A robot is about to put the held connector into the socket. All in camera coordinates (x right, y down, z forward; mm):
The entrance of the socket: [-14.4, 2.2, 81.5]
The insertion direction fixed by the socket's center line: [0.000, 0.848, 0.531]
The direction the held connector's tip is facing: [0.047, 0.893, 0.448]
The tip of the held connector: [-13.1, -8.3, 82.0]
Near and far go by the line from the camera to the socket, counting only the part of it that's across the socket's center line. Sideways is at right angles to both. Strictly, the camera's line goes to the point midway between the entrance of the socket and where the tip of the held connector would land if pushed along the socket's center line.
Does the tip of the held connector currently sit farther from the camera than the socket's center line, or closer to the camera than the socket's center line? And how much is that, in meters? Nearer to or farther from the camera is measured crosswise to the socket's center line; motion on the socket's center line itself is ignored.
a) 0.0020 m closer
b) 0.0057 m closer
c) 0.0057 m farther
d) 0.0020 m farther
c
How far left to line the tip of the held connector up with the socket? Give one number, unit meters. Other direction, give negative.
0.0024
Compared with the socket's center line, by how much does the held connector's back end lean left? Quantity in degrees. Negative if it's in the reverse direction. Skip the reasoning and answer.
2
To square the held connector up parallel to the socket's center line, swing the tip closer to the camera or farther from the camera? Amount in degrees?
farther, 6 degrees
